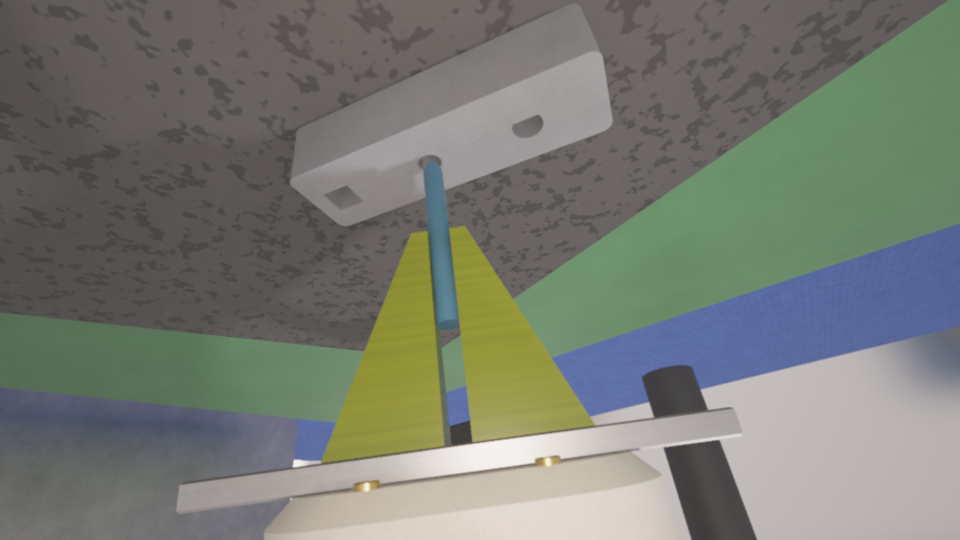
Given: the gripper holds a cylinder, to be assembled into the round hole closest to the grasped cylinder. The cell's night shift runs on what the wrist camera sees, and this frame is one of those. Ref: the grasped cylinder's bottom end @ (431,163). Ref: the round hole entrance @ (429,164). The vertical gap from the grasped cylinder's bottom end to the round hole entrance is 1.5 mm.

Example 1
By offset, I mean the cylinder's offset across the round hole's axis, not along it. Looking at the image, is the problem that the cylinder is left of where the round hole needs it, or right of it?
It's right of it.

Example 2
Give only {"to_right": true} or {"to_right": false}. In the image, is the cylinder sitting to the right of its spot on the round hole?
{"to_right": true}

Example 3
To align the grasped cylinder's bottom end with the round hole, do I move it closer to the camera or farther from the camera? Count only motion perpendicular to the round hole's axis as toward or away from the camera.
farther

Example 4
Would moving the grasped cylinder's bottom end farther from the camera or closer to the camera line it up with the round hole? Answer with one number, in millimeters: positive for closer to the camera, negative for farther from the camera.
-1.7

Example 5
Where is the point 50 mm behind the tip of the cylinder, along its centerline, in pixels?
(447,306)

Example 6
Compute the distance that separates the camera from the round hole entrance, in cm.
14.1 cm

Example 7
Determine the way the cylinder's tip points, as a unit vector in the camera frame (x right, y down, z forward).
[-0.13, -0.85, 0.51]

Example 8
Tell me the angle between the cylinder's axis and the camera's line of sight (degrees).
44.7°

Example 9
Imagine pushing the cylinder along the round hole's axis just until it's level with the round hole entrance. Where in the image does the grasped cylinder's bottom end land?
(431,160)

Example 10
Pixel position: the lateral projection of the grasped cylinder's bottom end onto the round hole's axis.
(430,167)

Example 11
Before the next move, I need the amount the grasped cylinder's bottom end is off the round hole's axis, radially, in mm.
1.8 mm
